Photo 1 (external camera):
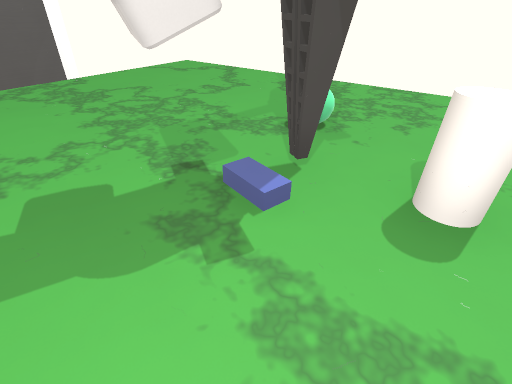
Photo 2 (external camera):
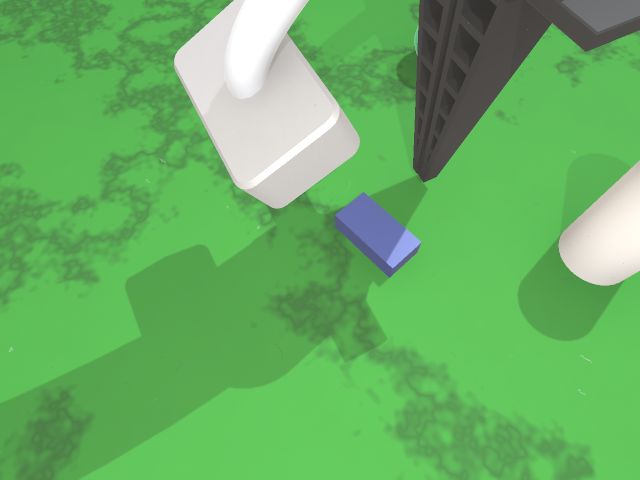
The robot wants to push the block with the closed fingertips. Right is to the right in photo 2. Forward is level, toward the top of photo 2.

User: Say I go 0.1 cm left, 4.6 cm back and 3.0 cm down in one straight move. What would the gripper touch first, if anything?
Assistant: The table
